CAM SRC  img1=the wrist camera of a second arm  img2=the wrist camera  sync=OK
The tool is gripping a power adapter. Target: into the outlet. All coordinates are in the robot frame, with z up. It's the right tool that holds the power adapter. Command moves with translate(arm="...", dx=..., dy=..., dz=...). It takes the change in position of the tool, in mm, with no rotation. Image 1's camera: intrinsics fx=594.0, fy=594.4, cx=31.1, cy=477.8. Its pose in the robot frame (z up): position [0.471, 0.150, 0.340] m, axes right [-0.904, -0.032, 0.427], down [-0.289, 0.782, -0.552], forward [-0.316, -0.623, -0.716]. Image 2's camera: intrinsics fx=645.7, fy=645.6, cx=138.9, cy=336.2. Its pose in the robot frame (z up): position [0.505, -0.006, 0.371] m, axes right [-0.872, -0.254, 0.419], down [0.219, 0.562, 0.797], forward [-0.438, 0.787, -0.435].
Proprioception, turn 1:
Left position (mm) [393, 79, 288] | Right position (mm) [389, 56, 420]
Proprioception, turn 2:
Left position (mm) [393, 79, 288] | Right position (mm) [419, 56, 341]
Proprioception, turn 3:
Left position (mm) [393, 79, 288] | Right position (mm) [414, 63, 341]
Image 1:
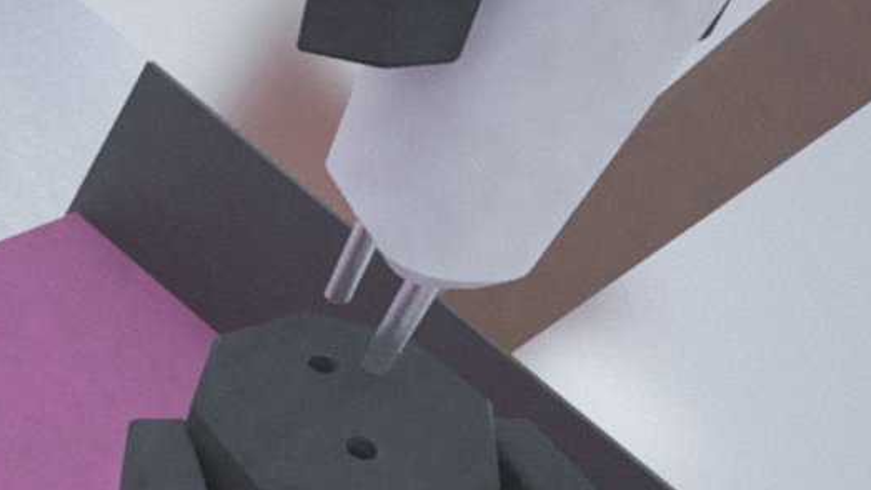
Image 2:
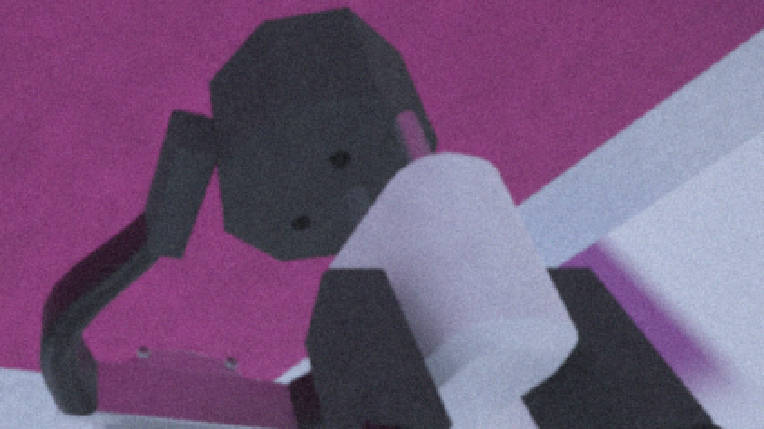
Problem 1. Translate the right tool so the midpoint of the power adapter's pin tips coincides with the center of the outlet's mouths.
translate(arm="right", dx=3, dy=14, dz=-5)

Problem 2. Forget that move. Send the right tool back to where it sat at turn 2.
translate(arm="right", dx=5, dy=-7, dz=0)

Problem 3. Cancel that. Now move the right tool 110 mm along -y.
translate(arm="right", dx=0, dy=-110, dz=0)
